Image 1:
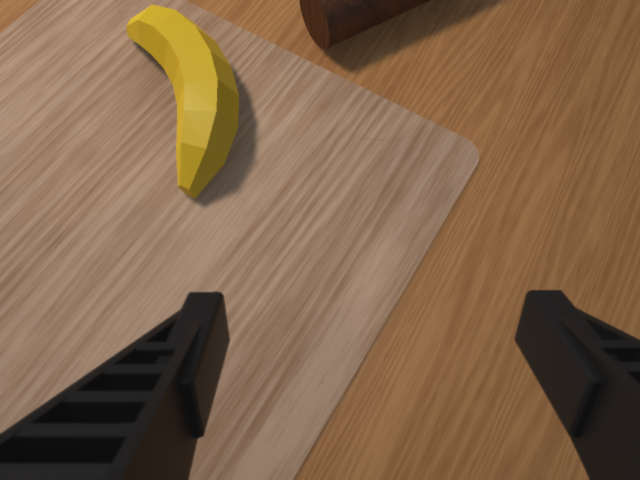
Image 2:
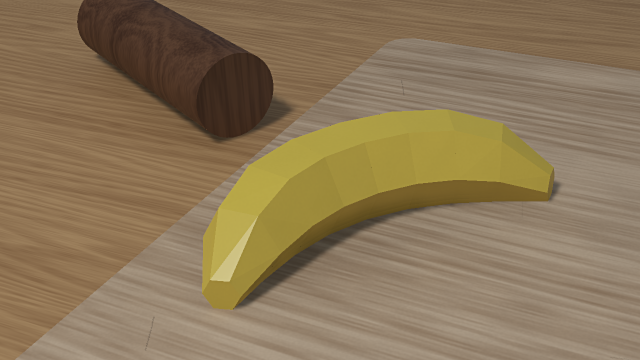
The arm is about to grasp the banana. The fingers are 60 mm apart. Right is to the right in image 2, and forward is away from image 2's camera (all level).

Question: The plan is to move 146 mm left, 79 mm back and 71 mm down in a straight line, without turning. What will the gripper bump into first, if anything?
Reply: Nothing
